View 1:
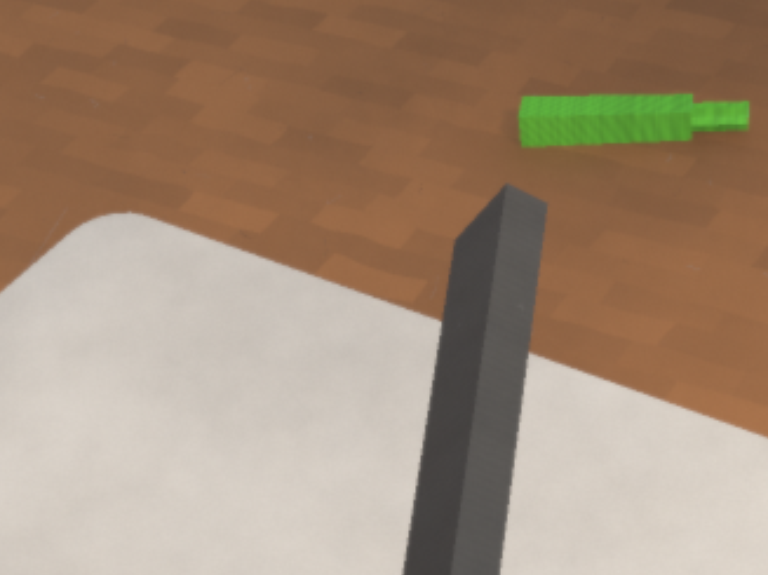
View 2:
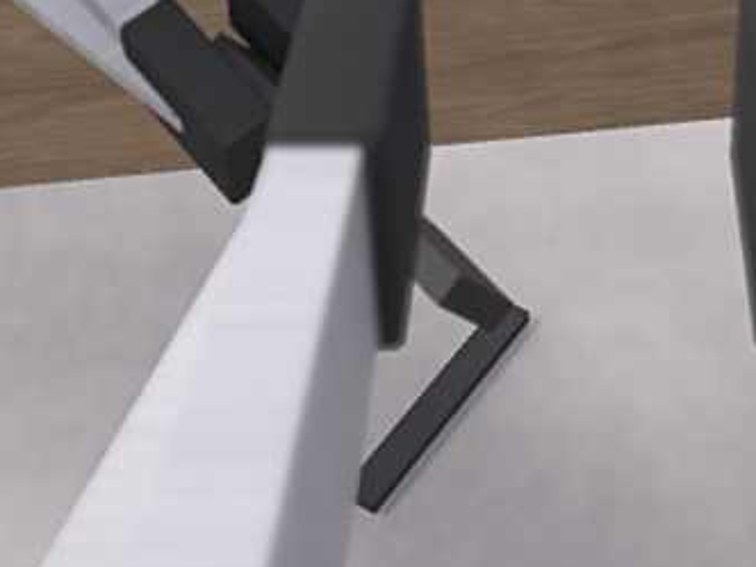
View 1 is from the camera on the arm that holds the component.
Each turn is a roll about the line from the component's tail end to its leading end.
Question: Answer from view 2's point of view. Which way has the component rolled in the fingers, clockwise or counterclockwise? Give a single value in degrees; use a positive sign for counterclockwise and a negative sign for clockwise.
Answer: 28
